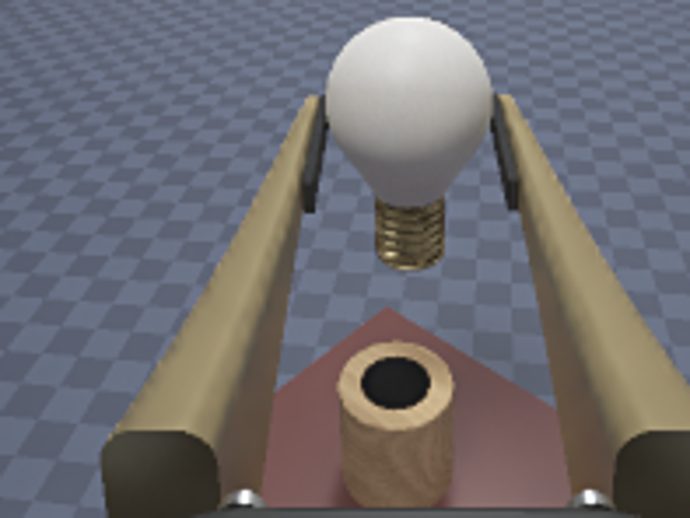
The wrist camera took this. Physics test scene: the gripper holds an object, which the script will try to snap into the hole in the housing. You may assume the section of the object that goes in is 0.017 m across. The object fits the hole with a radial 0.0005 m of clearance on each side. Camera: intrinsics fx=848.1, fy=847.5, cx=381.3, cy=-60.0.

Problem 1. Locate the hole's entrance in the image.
x=395, y=382
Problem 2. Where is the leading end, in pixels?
x=410, y=251
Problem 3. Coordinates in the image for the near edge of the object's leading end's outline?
x=410, y=271
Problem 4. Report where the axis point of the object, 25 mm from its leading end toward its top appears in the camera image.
x=409, y=155
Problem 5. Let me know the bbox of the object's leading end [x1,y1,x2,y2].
[377, 232, 442, 271]
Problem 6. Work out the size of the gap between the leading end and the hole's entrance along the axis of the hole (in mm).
41.5
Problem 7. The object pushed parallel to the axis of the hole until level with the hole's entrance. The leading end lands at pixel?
x=412, y=395
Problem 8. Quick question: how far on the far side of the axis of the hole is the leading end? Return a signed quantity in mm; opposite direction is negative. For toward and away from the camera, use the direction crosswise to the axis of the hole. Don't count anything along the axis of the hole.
-4.3
